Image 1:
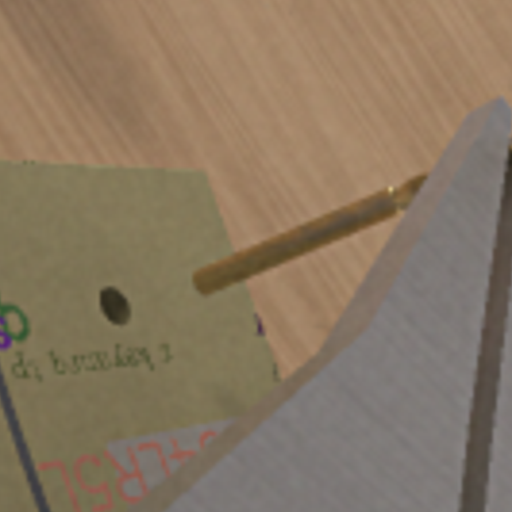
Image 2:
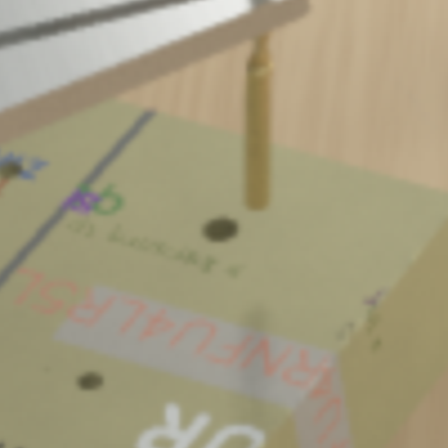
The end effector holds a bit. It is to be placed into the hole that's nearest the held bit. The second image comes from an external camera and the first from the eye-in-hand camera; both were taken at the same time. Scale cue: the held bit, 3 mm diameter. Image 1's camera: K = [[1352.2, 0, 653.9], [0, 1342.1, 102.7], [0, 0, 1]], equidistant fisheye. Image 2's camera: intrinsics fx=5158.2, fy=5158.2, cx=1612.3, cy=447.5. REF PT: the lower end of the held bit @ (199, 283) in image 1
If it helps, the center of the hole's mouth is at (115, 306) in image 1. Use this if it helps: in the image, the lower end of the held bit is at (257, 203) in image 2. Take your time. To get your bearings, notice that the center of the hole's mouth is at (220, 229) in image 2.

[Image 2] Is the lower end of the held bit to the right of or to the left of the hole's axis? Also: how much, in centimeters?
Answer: right, 0.48 cm

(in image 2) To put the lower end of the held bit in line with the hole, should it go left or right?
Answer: left

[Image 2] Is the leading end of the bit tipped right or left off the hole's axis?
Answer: left

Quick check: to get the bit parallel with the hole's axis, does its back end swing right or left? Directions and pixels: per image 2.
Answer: left

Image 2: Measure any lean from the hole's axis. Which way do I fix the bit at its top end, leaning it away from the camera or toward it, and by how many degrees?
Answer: Away from the camera, 9°

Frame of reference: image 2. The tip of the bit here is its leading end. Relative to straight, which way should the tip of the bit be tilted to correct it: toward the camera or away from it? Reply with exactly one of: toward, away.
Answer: toward

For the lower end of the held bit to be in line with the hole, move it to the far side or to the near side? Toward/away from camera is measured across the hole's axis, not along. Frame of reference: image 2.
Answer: far side
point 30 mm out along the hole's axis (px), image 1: (324, 183)
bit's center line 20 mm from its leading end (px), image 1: (360, 215)
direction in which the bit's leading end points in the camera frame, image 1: [-0.91, 0.39, 0.12]
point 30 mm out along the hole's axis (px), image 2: (183, 34)
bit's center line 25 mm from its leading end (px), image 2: (258, 59)
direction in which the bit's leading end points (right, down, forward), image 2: [-0.21, 0.63, 0.75]
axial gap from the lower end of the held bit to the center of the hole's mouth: 0.67 cm
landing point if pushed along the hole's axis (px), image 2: (264, 246)
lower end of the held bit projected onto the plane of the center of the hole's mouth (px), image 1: (157, 308)
